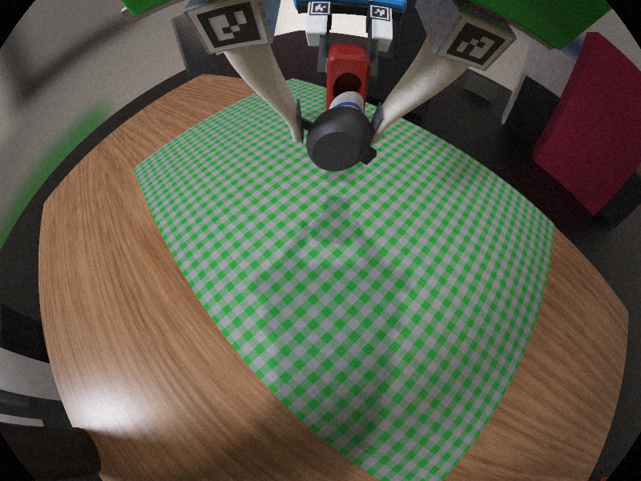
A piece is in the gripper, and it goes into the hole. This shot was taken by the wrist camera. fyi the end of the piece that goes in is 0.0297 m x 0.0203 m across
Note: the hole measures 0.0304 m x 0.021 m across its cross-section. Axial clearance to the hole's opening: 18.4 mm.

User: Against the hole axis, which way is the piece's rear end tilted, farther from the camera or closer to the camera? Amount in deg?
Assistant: closer, 1.2°
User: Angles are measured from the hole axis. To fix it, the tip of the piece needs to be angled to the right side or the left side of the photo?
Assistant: It needs to be angled to the left side.
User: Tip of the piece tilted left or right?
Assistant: Right
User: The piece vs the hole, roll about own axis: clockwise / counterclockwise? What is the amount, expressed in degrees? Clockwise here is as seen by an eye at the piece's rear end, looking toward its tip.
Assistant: clockwise, 27.3°
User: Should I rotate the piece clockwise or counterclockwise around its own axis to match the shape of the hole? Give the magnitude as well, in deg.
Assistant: counterclockwise, 27.3°
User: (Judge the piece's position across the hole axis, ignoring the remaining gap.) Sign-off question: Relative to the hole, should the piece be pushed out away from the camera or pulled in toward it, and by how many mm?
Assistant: In toward the camera, 3.7 mm
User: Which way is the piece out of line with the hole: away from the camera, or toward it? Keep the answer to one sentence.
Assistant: It is out of line away from the camera.
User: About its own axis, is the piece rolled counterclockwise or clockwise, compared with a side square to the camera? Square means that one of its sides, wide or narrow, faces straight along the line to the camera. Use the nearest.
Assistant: clockwise
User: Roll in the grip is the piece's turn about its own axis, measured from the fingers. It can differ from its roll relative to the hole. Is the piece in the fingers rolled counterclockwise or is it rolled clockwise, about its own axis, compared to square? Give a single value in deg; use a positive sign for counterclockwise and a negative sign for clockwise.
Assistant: -27.4
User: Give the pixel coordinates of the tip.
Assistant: (346, 107)
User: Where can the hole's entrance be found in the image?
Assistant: (347, 91)
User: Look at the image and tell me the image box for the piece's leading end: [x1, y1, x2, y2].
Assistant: [329, 91, 363, 123]
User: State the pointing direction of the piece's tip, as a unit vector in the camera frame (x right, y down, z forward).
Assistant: [0.19, -0.87, 0.45]
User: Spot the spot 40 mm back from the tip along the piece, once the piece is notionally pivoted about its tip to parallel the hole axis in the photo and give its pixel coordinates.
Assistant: (345, 145)
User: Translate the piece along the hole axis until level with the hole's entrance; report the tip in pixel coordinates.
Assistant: (346, 95)
